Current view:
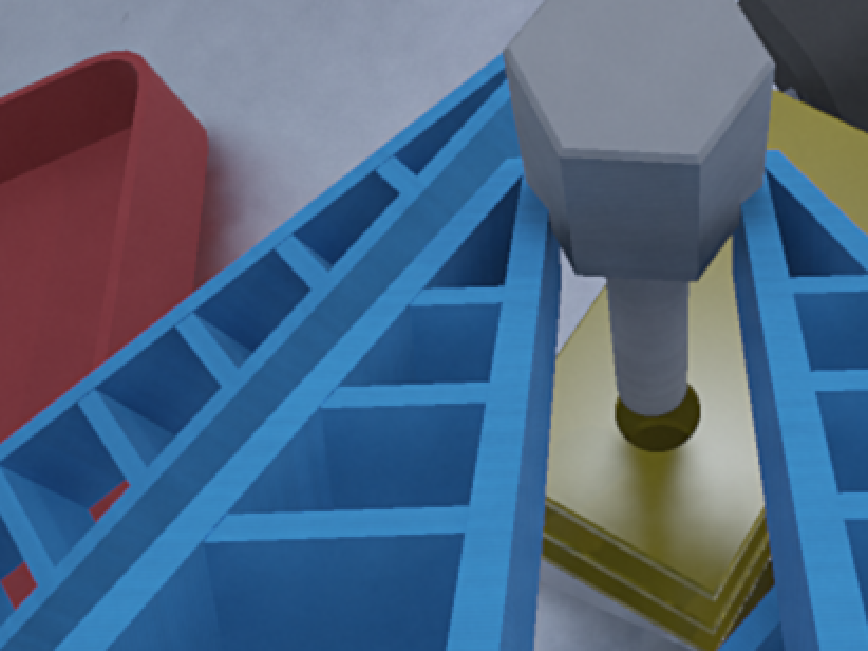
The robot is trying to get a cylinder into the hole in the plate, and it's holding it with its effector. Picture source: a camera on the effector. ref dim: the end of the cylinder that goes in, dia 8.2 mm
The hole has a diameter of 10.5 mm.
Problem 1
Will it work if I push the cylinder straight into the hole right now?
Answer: Yes. It's lined up and straight, so push it straight in.
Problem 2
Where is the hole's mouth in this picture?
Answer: [657, 411]
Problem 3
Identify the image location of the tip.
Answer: [651, 381]
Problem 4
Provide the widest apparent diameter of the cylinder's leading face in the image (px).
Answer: 72 px
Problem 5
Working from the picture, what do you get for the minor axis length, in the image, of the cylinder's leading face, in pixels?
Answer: 66 px
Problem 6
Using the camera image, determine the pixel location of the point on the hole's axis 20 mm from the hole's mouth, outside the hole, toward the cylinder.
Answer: [653, 341]
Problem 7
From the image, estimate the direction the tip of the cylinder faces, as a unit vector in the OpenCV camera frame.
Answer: [0.00, 0.43, 0.90]
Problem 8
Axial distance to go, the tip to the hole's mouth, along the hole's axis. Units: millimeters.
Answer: 9.5 mm
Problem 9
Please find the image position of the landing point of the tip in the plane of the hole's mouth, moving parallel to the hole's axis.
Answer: [654, 413]
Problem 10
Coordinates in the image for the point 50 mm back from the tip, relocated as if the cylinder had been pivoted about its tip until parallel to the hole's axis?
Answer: [636, 151]
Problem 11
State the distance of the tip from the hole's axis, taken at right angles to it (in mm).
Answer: 0.5 mm
